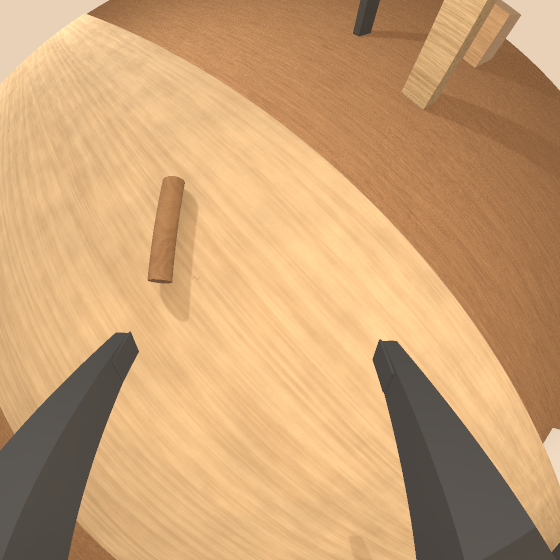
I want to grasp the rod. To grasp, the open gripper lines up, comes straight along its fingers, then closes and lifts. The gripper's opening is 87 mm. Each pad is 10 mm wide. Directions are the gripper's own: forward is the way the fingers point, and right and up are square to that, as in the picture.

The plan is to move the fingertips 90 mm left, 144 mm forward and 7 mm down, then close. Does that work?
Yes.

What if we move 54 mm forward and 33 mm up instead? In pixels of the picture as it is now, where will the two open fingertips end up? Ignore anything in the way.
(169, 210) and (354, 211)

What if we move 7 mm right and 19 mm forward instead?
(168, 312) and (379, 316)
